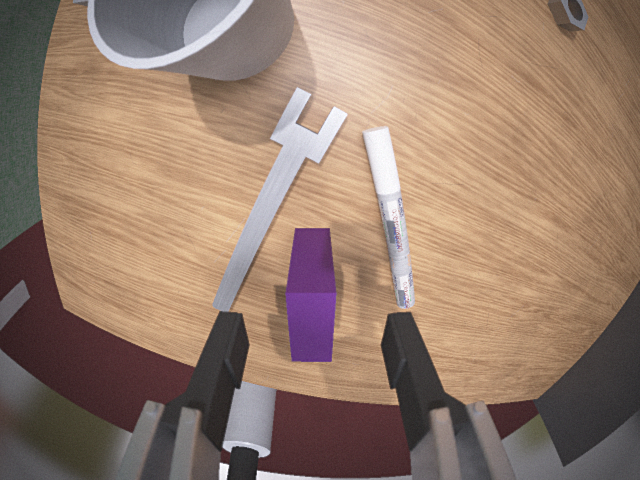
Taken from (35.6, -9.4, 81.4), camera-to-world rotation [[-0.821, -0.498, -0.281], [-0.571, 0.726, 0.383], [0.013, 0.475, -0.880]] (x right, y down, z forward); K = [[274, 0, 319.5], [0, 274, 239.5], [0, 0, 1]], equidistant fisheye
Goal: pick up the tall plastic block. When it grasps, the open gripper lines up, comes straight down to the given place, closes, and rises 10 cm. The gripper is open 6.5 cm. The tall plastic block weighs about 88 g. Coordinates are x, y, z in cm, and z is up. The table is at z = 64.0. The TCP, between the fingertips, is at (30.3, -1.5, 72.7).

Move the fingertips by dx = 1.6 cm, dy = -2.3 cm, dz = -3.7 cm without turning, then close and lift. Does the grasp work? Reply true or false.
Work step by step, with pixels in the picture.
Open fingertips: (252, 240) and (376, 240)
Their height above the table: 5.0 cm
Way in: clear.
Between the pads: nothing. They close 0.6 cm to the side of it.
Answer: false
